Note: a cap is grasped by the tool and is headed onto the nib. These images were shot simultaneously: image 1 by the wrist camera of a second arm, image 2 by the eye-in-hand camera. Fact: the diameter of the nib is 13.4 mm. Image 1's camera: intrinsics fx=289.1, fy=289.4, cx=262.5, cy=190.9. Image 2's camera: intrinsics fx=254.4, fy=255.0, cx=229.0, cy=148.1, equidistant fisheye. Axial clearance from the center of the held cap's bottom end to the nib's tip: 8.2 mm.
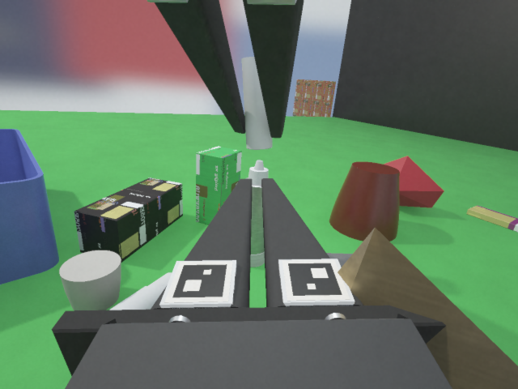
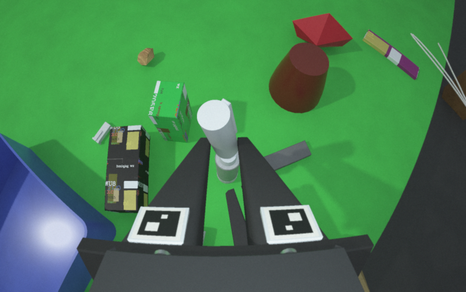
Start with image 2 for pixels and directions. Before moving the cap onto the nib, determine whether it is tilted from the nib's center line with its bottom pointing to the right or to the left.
right
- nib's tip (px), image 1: (259, 160)
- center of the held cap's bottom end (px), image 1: (259, 147)
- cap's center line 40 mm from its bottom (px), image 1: (256, 79)
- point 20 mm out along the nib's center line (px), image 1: (262, 129)
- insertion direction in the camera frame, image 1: [-0.08, 0.93, 0.35]
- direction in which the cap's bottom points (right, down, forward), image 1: [0.04, 0.95, 0.31]
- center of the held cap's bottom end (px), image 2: (226, 147)
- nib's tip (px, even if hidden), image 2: (228, 152)
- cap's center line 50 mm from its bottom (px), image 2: (213, 116)
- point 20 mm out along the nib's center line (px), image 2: (228, 143)
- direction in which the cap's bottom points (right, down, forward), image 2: [0.11, 0.30, 0.95]
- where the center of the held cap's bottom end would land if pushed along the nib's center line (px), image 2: (226, 150)
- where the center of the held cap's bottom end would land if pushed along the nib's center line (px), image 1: (258, 160)
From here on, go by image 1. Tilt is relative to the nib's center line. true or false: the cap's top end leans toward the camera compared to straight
false
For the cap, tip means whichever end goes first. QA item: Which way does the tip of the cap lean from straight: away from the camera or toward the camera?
The tip leans 3° toward the camera.
